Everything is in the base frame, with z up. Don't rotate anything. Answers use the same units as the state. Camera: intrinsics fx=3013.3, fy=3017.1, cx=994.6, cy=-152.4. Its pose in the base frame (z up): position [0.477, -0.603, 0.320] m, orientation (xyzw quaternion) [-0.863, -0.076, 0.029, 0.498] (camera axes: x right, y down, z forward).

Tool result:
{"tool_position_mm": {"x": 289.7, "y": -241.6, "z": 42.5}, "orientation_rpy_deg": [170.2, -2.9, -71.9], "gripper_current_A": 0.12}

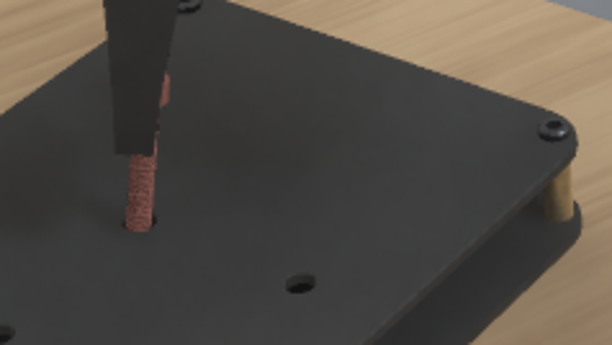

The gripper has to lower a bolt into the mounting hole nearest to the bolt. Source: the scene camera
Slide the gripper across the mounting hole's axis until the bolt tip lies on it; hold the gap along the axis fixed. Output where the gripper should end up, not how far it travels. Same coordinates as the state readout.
{"x": 289.2, "y": -240.0, "z": 42.5}
